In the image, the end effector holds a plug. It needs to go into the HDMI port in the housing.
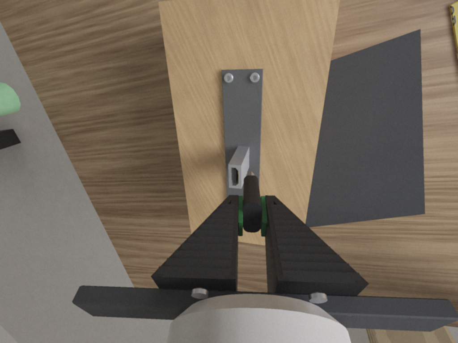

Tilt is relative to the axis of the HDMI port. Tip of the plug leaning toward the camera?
No

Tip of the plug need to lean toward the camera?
Yes

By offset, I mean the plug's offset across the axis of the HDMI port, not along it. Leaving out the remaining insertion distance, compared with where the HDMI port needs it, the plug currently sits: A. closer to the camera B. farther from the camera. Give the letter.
A

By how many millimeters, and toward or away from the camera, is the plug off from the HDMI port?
9 mm toward the camera.

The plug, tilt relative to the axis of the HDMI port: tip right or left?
left

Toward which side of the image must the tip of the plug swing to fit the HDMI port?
Right

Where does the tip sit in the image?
[250, 181]

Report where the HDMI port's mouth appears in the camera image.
[235, 176]

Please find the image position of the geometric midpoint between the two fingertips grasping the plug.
[251, 202]

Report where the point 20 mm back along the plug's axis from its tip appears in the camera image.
[251, 196]

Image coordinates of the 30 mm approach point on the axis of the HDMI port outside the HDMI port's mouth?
[224, 200]

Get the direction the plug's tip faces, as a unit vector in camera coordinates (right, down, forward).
[0.07, -0.38, 0.92]

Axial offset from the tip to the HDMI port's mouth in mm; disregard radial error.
13 mm

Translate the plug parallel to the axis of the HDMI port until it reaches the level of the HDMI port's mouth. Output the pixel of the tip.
[253, 172]

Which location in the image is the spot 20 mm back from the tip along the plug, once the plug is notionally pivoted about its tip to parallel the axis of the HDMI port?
[245, 198]

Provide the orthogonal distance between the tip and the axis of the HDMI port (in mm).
14
